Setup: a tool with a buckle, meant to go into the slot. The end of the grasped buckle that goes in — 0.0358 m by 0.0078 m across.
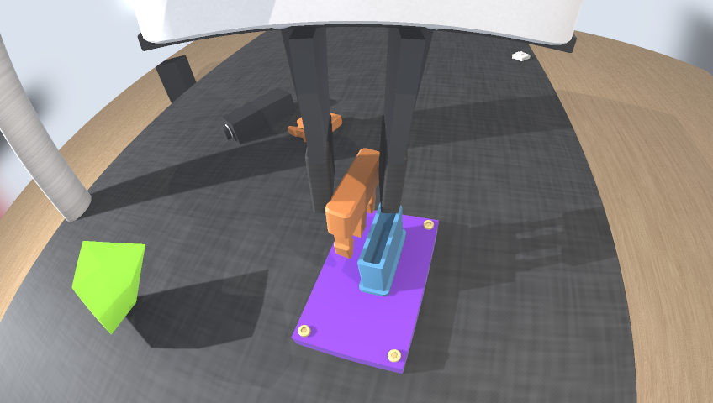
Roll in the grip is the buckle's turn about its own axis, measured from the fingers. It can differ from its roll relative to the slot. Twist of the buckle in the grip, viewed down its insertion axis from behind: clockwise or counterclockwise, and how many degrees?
Clockwise 22°

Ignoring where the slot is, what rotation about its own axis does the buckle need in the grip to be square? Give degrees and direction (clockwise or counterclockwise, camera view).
22° counterclockwise

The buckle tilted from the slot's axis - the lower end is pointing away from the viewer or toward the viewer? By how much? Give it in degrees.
Away, 5°

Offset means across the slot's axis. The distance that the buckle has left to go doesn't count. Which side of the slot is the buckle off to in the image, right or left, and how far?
Left, 12 mm

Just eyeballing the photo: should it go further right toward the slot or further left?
It should go further right.

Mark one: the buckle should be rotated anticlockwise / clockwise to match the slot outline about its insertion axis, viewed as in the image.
anticlockwise

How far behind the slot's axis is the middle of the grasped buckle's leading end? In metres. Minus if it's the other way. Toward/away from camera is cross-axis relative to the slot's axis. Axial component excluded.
0.002

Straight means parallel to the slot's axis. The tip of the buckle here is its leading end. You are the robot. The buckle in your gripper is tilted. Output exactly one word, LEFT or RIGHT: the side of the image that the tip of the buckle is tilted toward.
LEFT

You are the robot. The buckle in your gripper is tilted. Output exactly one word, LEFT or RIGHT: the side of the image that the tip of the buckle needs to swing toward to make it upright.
RIGHT

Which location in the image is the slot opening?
(381, 233)

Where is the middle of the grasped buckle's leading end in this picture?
(356, 230)

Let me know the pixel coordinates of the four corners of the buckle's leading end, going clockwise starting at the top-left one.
(360, 204), (374, 209), (350, 259), (335, 253)

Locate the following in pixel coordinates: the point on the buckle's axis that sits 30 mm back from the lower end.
(356, 190)

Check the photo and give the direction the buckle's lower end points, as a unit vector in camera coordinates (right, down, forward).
[0.00, 0.63, 0.78]

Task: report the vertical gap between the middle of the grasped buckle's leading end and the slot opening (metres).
0.003 m

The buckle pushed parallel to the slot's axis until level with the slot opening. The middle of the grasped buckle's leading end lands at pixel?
(356, 233)
